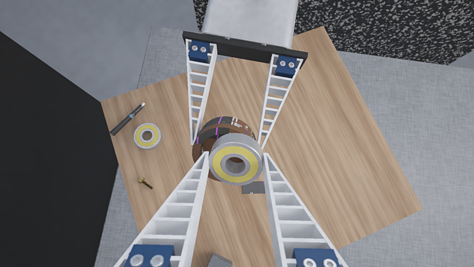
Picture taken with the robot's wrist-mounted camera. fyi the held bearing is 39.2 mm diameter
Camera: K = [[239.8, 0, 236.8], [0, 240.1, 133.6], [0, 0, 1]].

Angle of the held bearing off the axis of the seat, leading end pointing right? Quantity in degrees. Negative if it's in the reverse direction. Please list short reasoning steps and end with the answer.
Leading end at [237, 155]
10 mm back along its center line: [235, 163]
If it were straight, that would be at [235, 162]
The difference has a component of 0.0 px left
At about 1.39 px/mm, that's 0.0 / 1.39 = 0.0 mm
Its tail end leans asin(0.0 / 10) = 0° that way
=> 0

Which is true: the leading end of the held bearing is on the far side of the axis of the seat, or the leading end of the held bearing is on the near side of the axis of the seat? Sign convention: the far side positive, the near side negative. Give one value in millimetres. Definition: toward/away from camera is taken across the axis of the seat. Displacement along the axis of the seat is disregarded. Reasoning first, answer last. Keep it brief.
Leading end at [237, 155], seat at [223, 156]
Gap along the axis ≈ 11.0 mm
Pushed straight in, it lands at [238, 147]
Its miss has a component of 11.6 px to the near side
Scale that way ≈ 1.06 px/mm
Offset = 11.6 / 1.06 = 10.9 mm
=> -10.9

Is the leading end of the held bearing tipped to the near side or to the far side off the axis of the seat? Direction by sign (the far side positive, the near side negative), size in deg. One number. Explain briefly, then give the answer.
Leading end at [237, 155]
10 mm back along its center line: [235, 163]
If it were straight, that would be at [235, 162]
The difference has a component of 1.0 px to the far side
At about 1.16 px/mm, that's 1.0 / 1.16 = 0.9 mm
Its tail end leans asin(0.9 / 10) = 5° that way, so its leading end points to the near side
=> -5

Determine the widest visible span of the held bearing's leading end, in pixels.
52

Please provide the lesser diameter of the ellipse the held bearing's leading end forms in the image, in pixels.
41

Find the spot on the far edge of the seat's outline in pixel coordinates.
[219, 175]

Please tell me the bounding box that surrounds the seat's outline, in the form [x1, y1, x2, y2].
[199, 134, 247, 176]

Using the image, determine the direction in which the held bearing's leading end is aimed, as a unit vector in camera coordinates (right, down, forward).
[0.11, -0.52, 0.85]

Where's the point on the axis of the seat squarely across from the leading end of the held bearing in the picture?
[221, 163]
